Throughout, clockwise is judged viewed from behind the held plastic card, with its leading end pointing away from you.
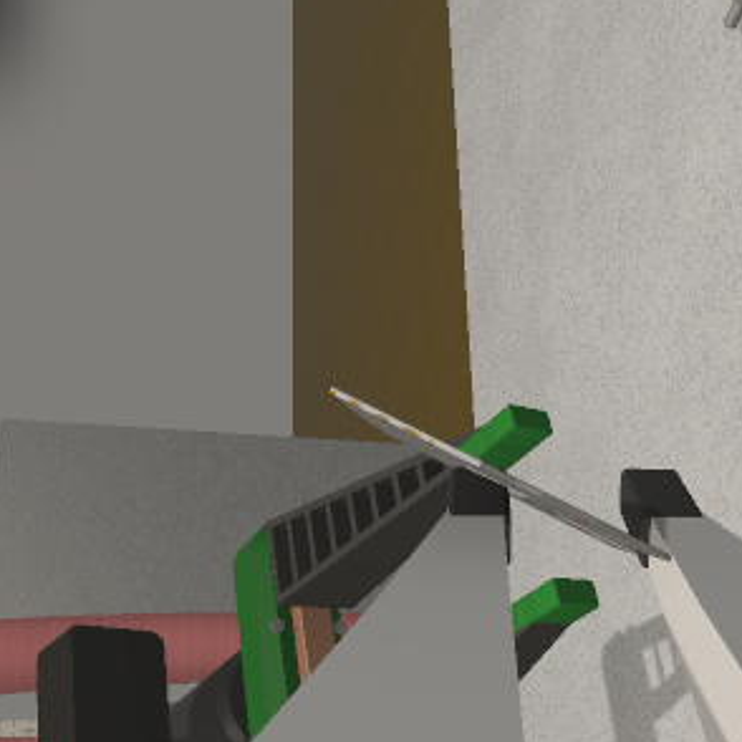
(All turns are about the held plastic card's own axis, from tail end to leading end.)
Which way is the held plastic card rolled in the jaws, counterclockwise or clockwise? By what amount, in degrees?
26 degrees clockwise
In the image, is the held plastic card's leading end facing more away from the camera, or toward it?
away
